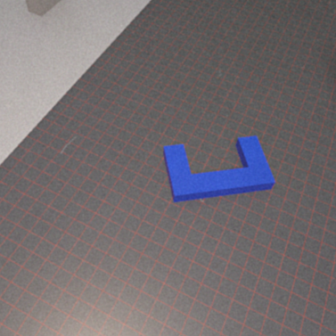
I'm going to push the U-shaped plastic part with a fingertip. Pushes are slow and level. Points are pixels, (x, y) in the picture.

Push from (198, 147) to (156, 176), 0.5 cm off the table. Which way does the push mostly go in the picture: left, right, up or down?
left

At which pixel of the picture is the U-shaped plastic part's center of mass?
(218, 172)

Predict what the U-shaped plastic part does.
It slides, and turns counterclockwise by about 30° (seen from above).
